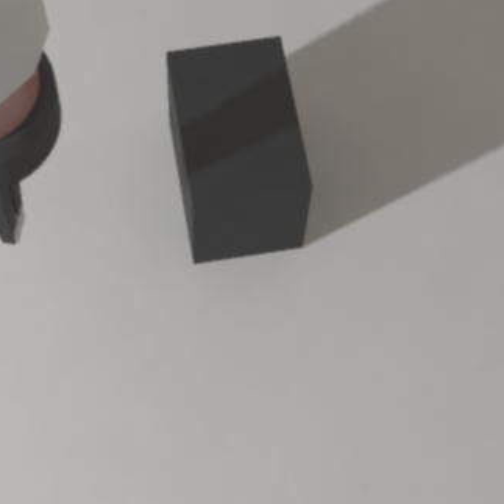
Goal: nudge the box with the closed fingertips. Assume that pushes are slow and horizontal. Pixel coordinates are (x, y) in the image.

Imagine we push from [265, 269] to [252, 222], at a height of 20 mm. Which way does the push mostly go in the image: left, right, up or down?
up

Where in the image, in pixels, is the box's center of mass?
[236, 152]

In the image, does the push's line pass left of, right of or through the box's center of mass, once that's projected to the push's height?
Through it

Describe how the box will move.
It slides along with almost no turn.
